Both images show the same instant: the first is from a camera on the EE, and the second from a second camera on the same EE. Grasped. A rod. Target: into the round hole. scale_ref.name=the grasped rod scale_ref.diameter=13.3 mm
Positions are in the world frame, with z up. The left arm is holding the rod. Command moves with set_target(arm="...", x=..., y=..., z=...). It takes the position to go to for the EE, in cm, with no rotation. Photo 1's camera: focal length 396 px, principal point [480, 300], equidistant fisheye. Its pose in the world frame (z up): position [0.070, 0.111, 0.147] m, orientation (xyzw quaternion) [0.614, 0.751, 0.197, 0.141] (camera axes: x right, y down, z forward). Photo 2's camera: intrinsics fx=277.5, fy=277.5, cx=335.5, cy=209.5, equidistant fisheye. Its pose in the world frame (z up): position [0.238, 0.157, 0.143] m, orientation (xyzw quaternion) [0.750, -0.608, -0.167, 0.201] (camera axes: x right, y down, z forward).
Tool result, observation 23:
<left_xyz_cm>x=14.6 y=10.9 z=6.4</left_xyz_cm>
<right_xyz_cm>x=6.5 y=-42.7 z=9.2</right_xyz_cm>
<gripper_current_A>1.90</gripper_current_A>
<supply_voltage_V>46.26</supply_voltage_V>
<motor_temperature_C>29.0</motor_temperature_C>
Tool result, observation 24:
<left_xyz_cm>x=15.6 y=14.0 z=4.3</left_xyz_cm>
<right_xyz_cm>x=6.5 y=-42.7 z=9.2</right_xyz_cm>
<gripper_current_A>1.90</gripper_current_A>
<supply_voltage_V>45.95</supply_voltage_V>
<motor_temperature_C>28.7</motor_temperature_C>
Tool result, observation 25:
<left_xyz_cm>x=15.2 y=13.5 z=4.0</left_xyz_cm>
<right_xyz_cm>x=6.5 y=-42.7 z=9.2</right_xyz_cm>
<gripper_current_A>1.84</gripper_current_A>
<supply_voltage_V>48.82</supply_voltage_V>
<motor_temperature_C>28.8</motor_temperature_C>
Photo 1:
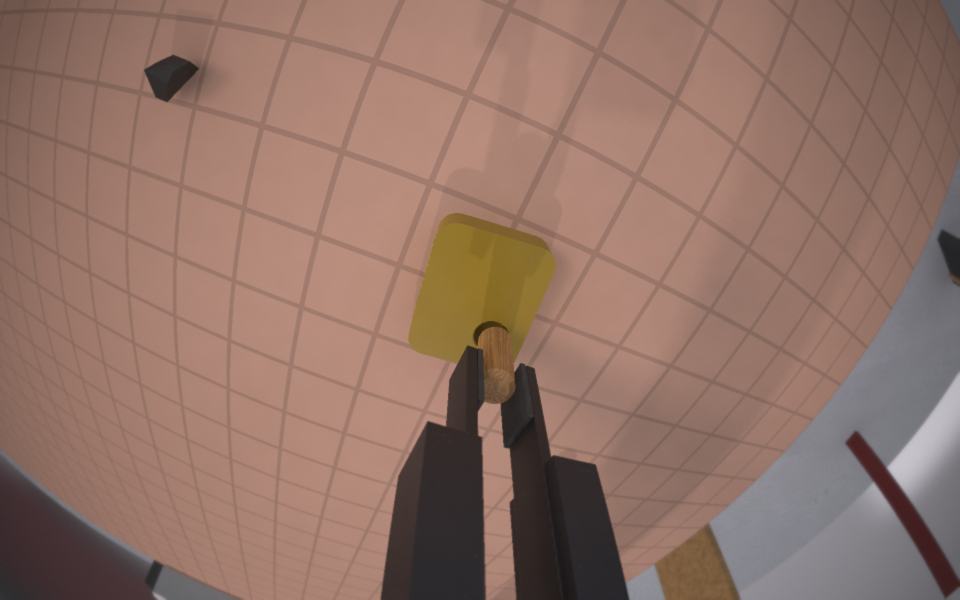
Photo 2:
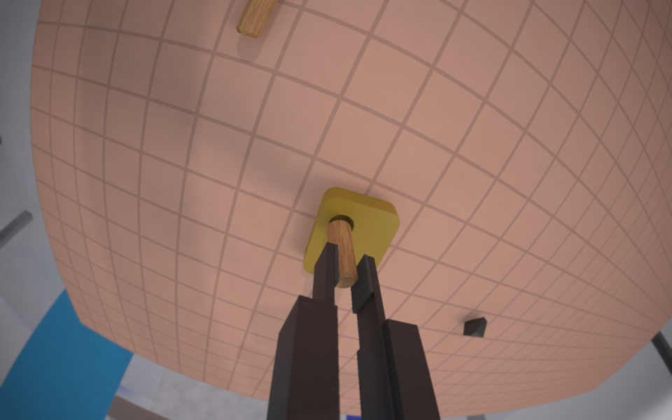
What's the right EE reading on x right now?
6.5
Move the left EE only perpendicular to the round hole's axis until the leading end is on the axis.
set_target(arm="left", x=15.2, y=13.3, z=4.0)
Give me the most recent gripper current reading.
1.84 A
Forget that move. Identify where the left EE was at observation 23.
x=14.6 y=10.9 z=6.4
